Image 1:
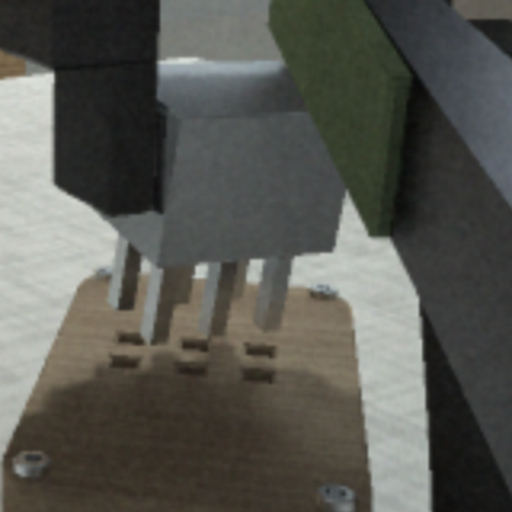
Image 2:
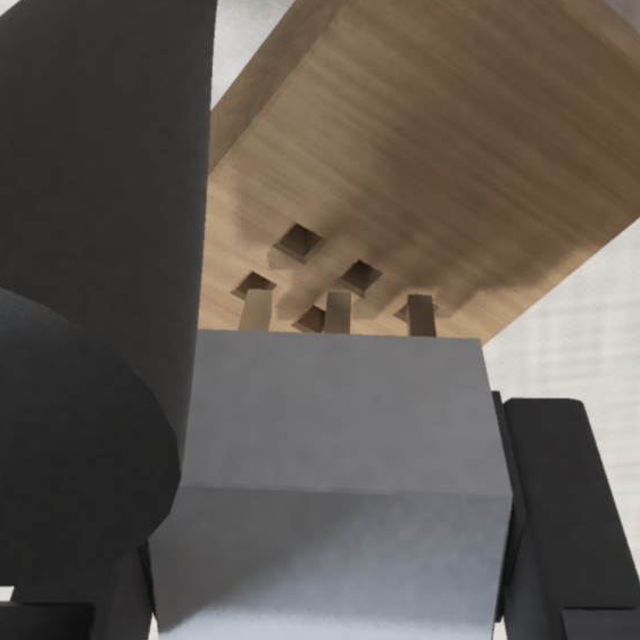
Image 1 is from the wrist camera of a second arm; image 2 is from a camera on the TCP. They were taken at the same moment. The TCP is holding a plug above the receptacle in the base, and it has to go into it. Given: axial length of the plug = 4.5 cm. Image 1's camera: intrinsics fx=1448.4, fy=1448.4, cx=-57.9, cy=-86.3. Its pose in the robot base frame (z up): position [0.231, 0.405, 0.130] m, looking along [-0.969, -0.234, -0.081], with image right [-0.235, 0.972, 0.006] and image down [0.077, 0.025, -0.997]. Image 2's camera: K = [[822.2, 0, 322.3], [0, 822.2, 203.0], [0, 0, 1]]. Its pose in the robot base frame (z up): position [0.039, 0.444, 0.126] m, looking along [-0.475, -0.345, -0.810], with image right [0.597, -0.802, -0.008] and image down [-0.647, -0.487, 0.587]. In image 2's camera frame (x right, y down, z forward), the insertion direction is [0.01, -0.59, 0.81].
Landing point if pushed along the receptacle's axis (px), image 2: (338, 301)
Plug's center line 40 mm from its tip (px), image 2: (325, 542)
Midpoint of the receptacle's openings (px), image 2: (338, 301)
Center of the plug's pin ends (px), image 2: (338, 335)
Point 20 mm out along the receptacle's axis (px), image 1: (194, 250)
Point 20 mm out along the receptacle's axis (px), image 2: (339, 397)

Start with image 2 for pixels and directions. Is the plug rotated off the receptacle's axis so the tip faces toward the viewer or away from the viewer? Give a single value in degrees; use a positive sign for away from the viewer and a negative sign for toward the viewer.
11

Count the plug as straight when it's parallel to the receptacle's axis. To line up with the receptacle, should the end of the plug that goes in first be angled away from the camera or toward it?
toward
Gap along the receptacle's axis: 8 mm

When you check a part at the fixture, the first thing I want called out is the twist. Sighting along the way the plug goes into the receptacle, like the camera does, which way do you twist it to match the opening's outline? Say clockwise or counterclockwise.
clockwise

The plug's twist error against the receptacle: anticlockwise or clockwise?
The twist error is anticlockwise.
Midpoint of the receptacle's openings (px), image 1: (192, 356)
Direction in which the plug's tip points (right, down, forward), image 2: [0.05, -0.43, 0.90]

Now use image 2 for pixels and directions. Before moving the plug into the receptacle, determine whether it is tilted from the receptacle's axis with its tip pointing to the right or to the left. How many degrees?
Right, 2°

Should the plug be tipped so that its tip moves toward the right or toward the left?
Its tip should move toward the left.
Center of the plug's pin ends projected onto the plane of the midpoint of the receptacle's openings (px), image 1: (192, 355)
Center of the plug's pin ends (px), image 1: (193, 315)
